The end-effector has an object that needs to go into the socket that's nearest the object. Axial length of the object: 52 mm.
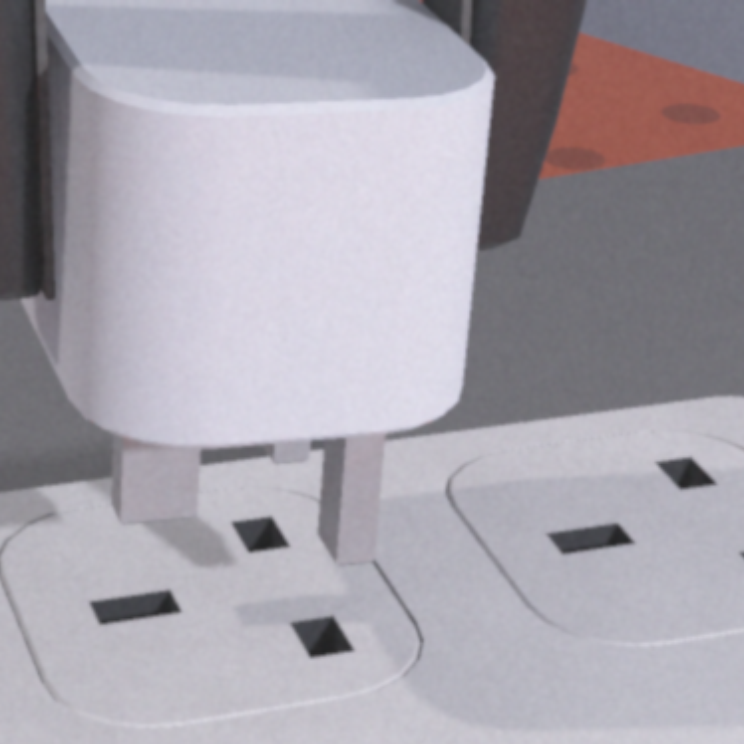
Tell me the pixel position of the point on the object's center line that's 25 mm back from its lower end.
[237, 285]
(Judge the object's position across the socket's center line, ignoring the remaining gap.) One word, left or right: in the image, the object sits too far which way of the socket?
right
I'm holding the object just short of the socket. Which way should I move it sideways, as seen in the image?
Left.
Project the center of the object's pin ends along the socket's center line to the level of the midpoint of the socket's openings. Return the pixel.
[224, 604]
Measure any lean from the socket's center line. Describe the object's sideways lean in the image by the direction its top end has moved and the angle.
Right, 3°
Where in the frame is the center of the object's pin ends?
[224, 508]
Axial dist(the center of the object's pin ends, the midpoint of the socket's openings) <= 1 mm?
no
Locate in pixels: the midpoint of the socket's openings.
[204, 596]
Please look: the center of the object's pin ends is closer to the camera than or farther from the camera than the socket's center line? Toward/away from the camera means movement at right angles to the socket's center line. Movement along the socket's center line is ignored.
closer
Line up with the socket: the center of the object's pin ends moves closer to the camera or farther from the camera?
farther
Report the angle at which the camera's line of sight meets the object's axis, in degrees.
61
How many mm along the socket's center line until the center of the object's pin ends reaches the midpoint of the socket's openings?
11.6 mm
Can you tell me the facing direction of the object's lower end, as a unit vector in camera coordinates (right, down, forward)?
[-0.08, 0.88, 0.47]
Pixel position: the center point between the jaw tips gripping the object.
[242, 256]
